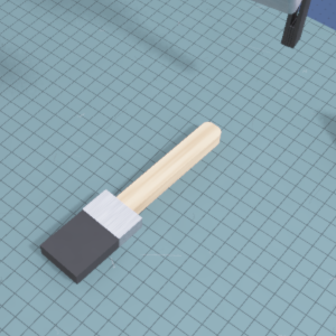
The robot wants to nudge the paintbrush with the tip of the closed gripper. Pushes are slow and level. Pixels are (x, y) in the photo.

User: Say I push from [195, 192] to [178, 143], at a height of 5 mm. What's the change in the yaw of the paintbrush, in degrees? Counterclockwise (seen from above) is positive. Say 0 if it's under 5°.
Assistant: 14
